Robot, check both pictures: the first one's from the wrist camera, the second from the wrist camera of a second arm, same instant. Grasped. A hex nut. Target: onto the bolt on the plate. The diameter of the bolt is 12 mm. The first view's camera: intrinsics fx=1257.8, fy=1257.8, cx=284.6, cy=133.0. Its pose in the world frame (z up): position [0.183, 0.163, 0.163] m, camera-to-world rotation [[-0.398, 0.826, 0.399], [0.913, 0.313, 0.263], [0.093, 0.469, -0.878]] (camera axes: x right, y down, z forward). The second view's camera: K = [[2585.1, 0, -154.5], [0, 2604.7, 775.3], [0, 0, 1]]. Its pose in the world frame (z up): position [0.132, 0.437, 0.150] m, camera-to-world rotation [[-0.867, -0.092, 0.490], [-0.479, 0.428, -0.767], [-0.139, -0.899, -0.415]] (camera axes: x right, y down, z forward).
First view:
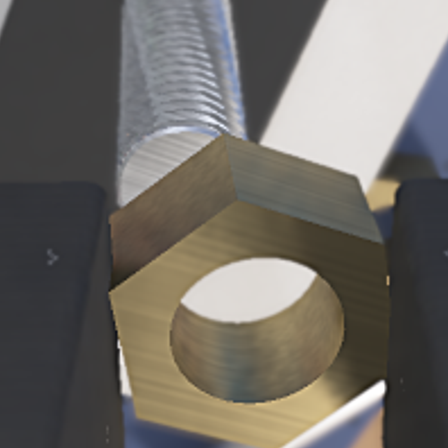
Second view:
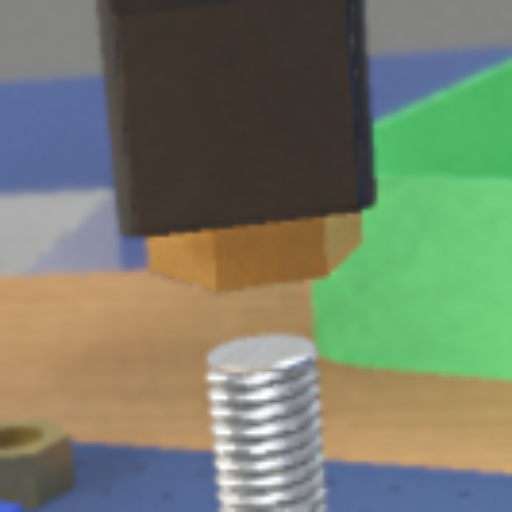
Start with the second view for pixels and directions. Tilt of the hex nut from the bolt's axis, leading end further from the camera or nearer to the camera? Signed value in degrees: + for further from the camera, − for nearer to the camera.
+3
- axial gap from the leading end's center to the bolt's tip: 10.9 mm
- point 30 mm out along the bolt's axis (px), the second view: (240, 64)
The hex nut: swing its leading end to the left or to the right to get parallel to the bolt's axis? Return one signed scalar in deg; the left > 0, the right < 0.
-1
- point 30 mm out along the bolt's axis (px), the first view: (195, 424)
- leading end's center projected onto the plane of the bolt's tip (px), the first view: (234, 185)
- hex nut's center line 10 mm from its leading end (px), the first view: (257, 331)
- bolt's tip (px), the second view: (261, 350)
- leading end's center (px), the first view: (242, 255)
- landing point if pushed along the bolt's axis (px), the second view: (263, 362)
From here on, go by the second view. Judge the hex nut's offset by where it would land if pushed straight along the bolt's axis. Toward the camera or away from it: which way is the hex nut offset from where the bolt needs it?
Toward
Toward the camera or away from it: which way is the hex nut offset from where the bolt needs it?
Toward
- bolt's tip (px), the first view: (184, 187)
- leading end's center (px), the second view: (256, 260)
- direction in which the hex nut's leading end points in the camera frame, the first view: [-0.14, -0.45, 0.88]
